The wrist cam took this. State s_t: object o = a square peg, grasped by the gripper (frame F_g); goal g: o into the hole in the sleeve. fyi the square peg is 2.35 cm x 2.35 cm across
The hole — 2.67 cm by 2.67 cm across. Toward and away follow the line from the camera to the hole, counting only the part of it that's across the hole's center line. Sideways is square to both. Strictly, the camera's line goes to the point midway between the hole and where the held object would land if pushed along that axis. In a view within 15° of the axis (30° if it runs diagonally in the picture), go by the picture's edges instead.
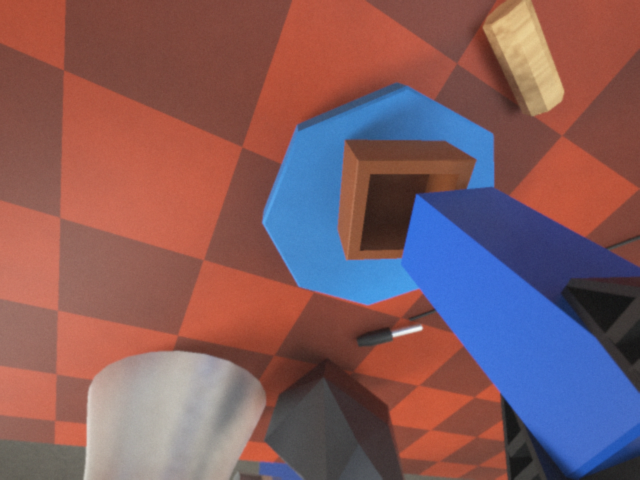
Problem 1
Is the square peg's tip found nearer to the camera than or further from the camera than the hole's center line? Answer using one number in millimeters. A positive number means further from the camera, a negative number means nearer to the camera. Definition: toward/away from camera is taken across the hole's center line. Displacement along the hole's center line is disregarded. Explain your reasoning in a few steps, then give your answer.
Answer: Tip at (442, 225), hole at (406, 214)
Gap along the axis ≈ 7.3 mm
Pushed straight in, it lands at (432, 214)
Its miss has a component of 14.8 px further from the camera
Scale that way ≈ 2.55 px/mm
Offset = 14.8 / 2.55 = 5.8 mm
Answer: 5.8
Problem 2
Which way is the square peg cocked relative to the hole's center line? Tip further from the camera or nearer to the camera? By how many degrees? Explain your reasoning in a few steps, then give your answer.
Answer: If it were straight, the square peg would be seen about 41° from end-on
It's seen about 48° from end-on
Its back end leans 48 - 41 = 7° further from the camera, so its tip points nearer to the camera
Answer: Nearer, 7 degrees
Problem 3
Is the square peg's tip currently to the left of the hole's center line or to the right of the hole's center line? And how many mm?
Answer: Right, 6.2 mm
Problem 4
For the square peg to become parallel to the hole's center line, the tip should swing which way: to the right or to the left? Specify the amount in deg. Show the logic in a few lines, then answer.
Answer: Tip at (442, 225)
30 mm back along its center line: (525, 296)
If it were straight, that would be at (505, 298)
The difference has a component of 17.2 px to the right
At about 5.17 px/mm, that's 17.2 / 5.17 = 3.3 mm
Its back end leans asin(3.3 / 30) = 6° that way, so its tip points to the left
Answer: Right, 6 degrees
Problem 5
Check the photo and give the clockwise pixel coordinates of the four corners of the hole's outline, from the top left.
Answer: (370, 173), (459, 173), (435, 248), (359, 250)
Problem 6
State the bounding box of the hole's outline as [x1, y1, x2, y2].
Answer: [359, 173, 459, 250]
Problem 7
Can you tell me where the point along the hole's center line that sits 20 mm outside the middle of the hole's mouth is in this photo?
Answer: (432, 252)
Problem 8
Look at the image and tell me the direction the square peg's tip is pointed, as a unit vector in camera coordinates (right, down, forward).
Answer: [-0.25, -0.55, 0.80]
